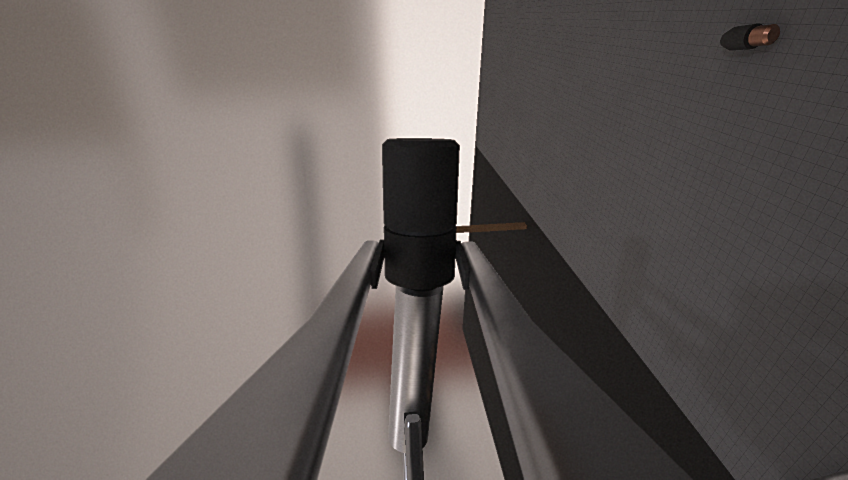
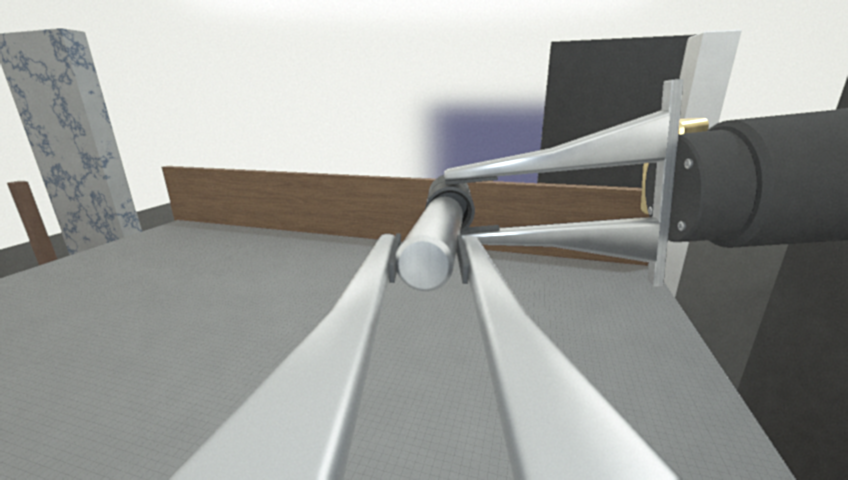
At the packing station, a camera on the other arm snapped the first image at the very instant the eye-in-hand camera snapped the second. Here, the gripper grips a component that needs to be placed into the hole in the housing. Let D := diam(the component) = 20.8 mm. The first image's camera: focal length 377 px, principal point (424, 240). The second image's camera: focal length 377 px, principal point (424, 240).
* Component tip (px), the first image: (419, 281)
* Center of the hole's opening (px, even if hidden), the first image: (419, 274)
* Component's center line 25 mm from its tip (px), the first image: (416, 330)
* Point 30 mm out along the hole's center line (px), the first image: (419, 337)
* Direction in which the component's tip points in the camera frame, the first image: [0.07, -0.93, -0.37]
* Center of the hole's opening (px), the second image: (449, 211)
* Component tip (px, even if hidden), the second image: (444, 214)
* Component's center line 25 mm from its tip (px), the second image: (440, 223)
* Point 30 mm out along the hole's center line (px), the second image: (450, 225)
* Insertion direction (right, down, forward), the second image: [0.06, -0.31, 0.95]
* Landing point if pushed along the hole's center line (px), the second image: (444, 212)
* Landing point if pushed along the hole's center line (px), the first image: (420, 271)
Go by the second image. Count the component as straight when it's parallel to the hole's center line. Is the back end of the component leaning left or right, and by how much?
Left, 4°
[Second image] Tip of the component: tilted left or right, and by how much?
Right by 4°
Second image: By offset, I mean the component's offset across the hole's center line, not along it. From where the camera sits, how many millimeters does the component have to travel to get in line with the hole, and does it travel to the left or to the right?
3.1 mm, to the right
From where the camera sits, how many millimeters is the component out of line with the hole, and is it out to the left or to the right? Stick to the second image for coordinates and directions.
3.1 mm, to the left
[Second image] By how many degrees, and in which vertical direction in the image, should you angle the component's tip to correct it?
3° up
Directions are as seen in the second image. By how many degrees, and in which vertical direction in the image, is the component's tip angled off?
3° down
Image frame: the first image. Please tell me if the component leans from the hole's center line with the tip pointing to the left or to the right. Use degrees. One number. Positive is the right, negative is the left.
3
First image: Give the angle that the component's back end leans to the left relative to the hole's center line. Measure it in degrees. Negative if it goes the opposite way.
3
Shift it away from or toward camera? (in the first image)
Toward
